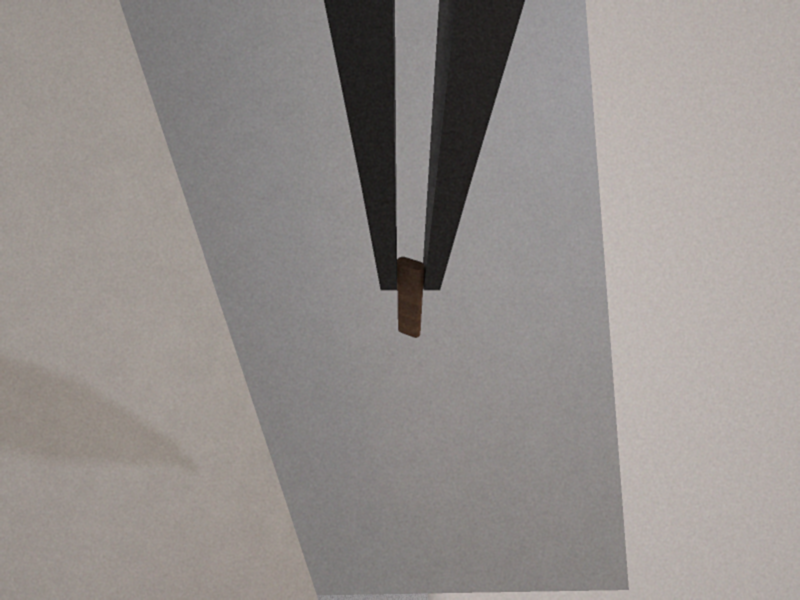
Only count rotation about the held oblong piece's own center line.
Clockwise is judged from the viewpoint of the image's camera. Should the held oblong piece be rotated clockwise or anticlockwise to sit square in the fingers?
Anticlockwise
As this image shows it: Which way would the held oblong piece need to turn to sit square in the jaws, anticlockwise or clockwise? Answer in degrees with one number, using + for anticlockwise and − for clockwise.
25
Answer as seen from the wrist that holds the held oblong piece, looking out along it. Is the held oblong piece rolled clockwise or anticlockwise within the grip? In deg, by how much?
25° clockwise
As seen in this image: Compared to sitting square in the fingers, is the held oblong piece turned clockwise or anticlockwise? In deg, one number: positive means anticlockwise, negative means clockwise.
-25
